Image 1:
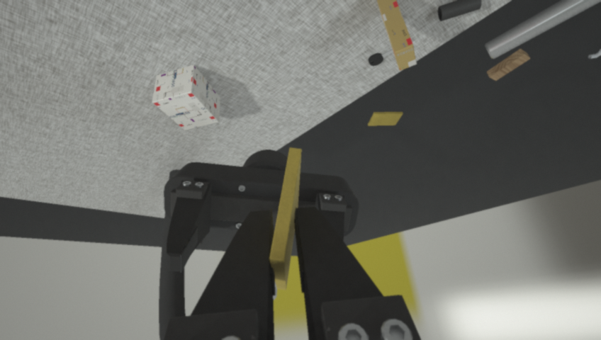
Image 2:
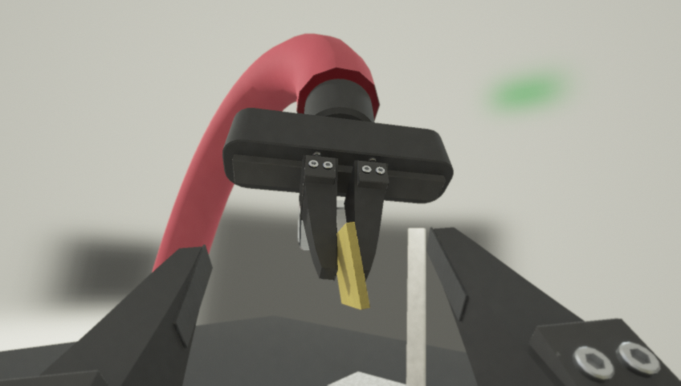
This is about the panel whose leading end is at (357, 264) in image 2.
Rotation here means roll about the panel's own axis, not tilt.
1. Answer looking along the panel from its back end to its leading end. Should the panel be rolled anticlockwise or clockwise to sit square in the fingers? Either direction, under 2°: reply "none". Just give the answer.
anticlockwise
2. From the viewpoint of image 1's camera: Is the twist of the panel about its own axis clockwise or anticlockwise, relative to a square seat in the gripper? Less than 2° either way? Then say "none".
clockwise
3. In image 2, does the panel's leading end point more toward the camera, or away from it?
toward
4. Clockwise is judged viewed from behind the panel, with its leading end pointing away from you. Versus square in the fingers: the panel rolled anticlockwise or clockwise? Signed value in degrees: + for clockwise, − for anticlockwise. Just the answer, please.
12.7
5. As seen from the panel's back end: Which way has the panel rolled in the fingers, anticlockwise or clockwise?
clockwise
